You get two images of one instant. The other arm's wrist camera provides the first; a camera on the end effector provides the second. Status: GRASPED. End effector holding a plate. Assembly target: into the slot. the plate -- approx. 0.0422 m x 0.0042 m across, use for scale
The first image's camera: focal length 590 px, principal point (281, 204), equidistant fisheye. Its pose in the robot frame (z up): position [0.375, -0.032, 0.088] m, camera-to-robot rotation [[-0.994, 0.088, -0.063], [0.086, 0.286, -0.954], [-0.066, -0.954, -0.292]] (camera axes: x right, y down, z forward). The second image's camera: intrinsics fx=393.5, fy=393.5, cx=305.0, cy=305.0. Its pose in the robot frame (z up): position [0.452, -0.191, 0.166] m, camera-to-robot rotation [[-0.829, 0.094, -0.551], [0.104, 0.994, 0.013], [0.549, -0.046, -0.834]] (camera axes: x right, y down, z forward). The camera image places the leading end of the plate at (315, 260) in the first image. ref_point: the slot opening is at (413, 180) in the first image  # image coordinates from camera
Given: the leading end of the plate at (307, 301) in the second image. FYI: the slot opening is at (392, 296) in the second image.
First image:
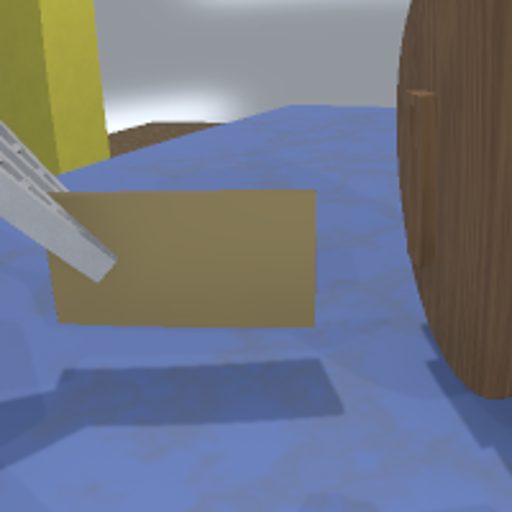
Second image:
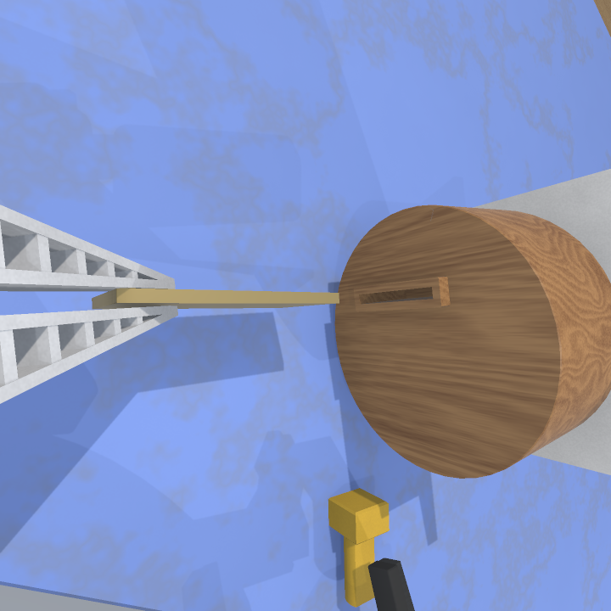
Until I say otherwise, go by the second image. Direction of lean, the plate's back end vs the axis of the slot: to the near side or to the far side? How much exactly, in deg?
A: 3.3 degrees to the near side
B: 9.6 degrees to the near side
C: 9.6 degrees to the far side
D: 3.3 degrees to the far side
A

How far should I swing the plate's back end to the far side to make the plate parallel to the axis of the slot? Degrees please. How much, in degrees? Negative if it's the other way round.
3.3

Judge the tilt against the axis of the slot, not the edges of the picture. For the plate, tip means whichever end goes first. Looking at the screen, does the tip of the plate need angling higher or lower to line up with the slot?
Higher
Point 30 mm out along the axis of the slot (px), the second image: (337, 302)

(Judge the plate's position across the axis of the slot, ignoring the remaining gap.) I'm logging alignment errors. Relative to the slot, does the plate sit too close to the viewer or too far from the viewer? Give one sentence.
It sits too far from the viewer.

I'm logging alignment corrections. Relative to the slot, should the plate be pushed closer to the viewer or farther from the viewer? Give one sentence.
It should be pushed closer to the viewer.
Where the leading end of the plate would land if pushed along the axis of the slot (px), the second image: (357, 295)
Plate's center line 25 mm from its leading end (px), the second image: (258, 300)
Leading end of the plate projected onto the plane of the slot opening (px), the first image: (411, 250)
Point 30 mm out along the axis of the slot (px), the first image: (309, 188)
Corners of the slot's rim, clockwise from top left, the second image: (358, 294), (431, 286), (433, 298), (359, 304)
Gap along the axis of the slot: 29 mm
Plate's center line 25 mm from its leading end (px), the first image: (230, 261)
